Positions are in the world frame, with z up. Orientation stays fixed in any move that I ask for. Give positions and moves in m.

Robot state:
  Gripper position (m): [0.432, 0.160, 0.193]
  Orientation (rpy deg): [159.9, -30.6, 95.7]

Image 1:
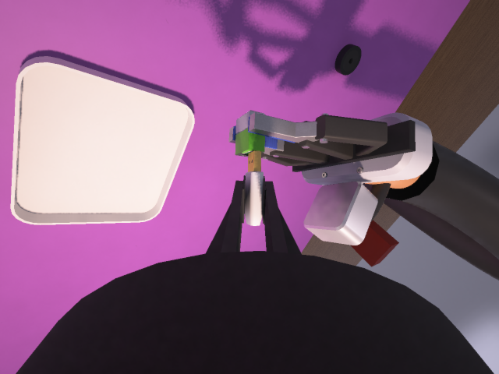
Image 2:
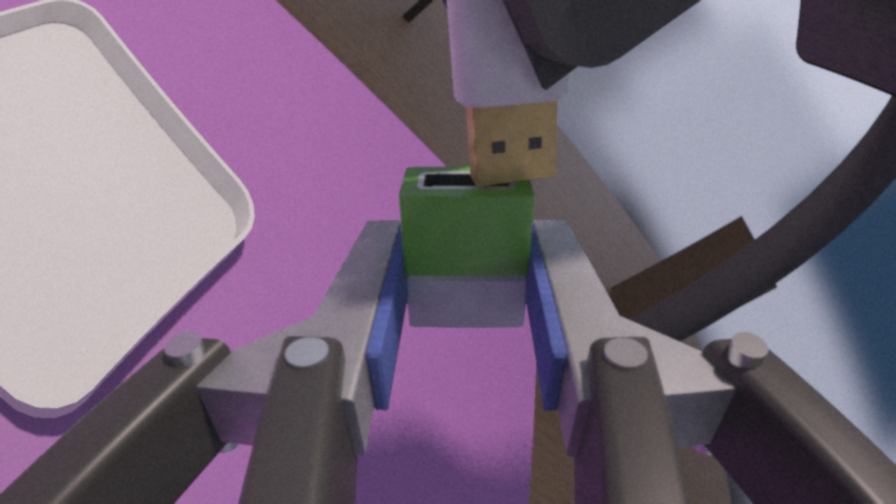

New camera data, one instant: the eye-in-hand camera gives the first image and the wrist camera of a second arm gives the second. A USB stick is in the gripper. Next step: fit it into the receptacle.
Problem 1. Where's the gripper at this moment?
[0.432, 0.160, 0.193]
